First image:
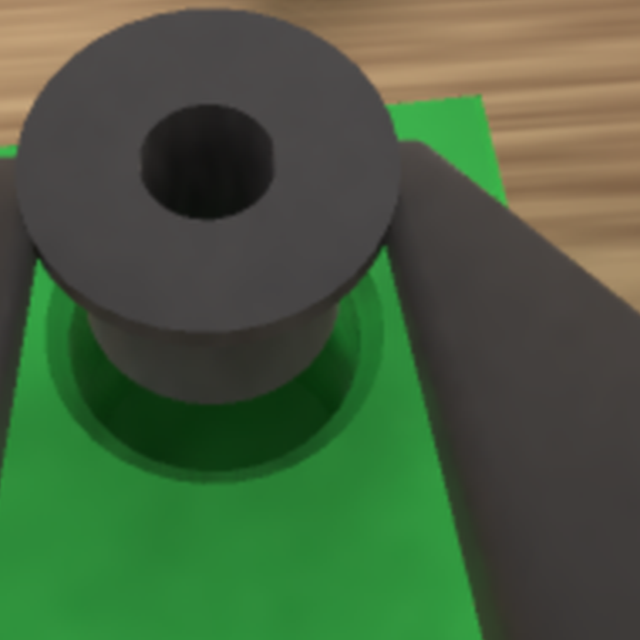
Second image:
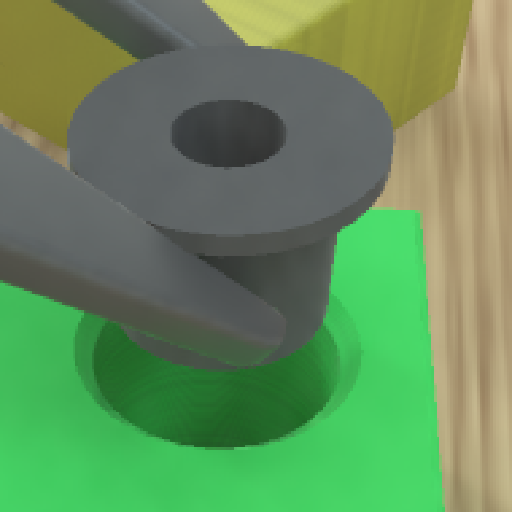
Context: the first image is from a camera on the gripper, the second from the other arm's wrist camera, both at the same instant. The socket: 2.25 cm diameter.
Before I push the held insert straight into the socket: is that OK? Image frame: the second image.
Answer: Yes. It's lined up and straight, so guide it straight in.
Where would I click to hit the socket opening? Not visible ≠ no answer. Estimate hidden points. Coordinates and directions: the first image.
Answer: (214, 326)
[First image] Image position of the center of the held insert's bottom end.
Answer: (212, 287)
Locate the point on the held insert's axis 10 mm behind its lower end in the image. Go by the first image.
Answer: (209, 217)
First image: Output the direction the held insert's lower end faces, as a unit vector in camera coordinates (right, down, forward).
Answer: [0.02, 0.54, 0.84]
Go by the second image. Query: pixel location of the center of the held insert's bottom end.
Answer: (218, 295)
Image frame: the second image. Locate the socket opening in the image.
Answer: (215, 345)
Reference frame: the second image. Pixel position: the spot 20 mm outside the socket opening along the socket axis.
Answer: (226, 165)
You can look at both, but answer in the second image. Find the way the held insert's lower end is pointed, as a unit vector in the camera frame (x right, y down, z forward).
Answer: [0.09, 0.67, 0.74]
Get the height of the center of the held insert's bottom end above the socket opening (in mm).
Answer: 6.0
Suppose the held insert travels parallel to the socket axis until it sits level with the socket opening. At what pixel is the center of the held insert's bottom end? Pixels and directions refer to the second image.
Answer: (215, 345)
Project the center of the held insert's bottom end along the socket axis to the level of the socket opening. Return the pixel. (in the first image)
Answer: (214, 326)
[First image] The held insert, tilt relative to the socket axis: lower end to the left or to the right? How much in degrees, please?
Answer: 0°
